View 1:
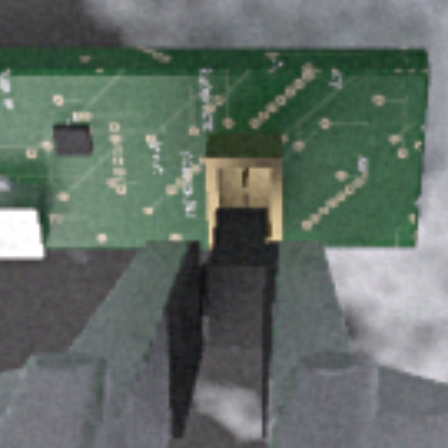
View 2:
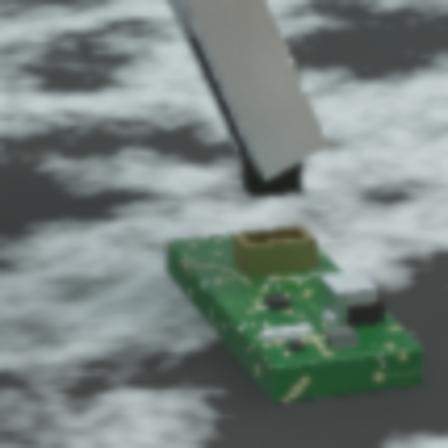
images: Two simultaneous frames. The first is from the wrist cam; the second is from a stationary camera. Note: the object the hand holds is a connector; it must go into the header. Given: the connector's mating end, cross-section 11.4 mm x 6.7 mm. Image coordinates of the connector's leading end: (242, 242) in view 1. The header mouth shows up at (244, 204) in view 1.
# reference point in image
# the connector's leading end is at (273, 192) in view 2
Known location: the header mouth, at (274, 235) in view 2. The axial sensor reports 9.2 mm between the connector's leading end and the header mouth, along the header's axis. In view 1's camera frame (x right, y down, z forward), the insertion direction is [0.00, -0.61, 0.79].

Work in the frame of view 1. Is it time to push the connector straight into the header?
Yes. It's lined up and straight, so slide it straight in.
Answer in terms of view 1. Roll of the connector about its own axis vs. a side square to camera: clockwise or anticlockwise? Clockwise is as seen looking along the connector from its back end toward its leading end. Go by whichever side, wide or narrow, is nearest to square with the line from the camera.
anticlockwise
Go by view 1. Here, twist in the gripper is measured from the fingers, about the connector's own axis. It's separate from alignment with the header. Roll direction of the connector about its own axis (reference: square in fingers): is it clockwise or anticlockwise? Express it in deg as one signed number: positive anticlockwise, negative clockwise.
0
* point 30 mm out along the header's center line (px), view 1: (235, 342)
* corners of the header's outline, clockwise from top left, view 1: (216, 167), (270, 167), (271, 239), (220, 239)
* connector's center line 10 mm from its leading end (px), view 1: (239, 287)
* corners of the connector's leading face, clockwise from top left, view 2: (242, 191), (294, 185), (304, 194), (251, 200)
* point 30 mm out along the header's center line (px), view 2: (270, 94)
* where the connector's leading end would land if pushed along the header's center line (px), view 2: (274, 235)
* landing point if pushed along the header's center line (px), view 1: (244, 204)
